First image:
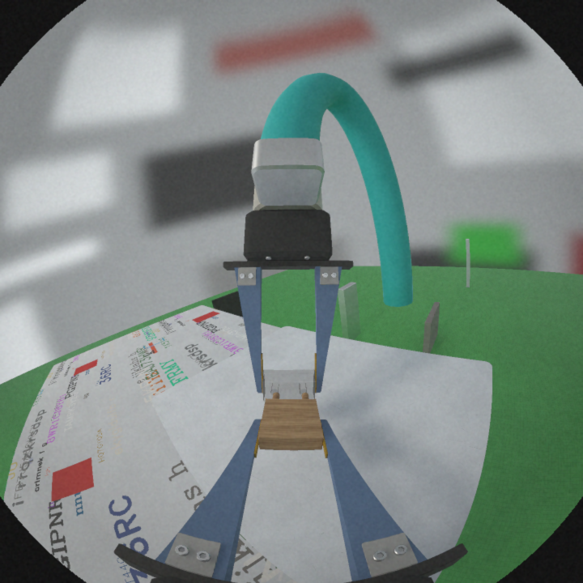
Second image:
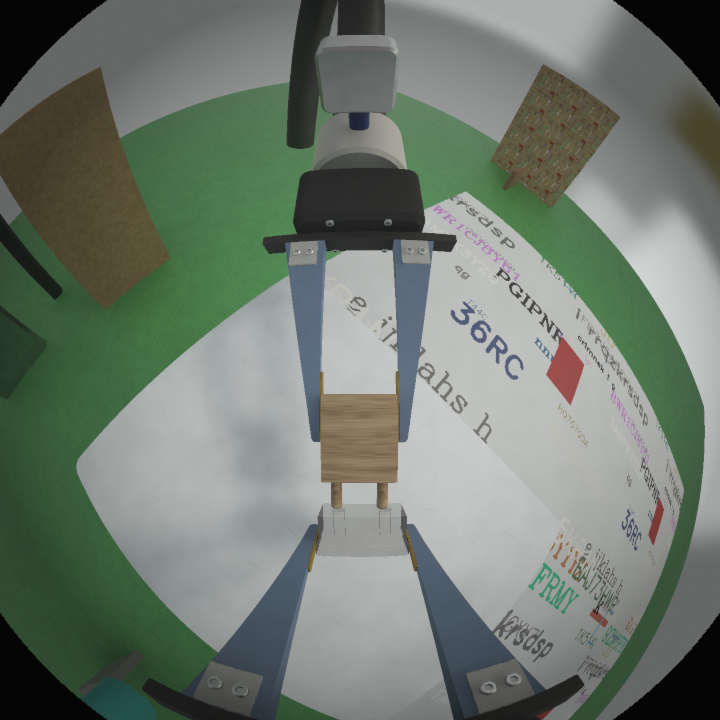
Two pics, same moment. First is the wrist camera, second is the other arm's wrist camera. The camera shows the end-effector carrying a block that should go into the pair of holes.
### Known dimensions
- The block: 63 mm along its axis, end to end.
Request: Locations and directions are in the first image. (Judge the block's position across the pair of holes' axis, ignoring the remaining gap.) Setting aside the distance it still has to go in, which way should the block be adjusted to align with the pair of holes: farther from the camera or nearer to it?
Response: Nearer
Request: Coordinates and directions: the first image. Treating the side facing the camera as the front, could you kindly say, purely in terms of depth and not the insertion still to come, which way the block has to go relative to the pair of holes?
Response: Toward the front
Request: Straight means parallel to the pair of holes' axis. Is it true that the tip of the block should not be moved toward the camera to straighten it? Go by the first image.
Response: Yes
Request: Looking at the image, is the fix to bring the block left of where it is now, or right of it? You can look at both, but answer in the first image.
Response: The fix is to bring it left.
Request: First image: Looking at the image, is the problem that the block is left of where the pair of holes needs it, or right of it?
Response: It's right of it.
